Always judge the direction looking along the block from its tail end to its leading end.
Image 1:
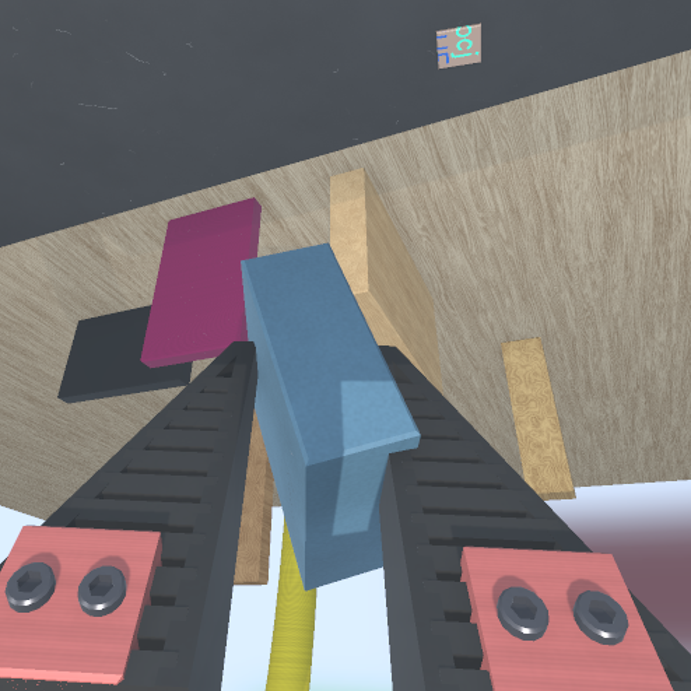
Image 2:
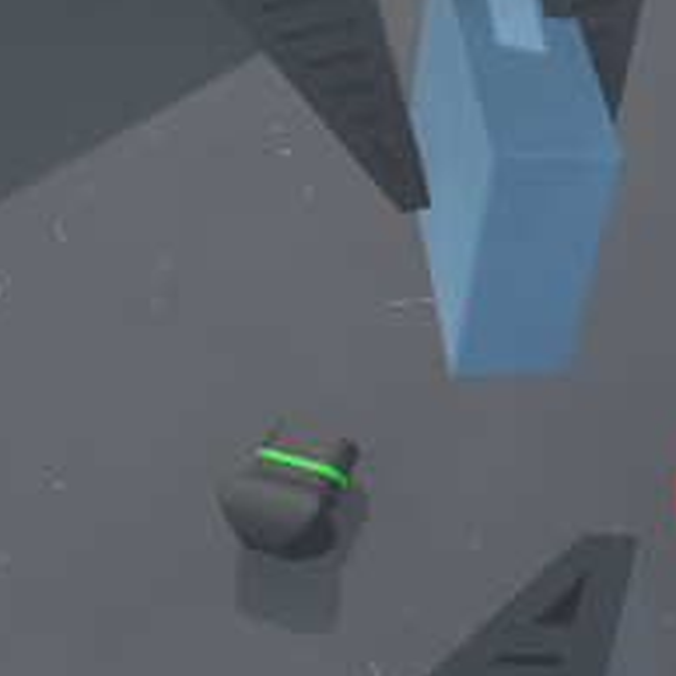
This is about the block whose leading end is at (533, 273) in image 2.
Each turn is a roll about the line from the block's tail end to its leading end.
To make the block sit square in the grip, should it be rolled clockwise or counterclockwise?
Clockwise
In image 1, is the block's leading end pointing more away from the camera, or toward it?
Away
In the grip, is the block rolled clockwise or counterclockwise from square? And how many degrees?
Counterclockwise, 18.4 degrees
